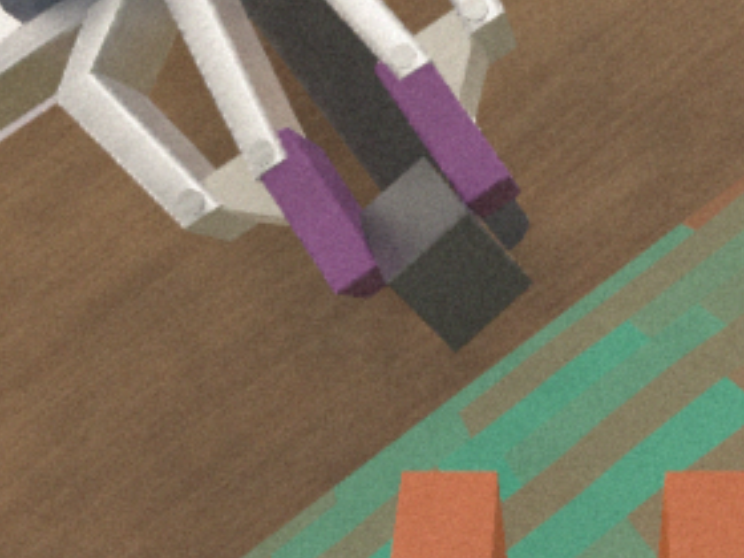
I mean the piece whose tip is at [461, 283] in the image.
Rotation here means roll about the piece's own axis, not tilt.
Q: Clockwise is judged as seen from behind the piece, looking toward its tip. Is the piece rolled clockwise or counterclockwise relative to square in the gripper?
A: clockwise
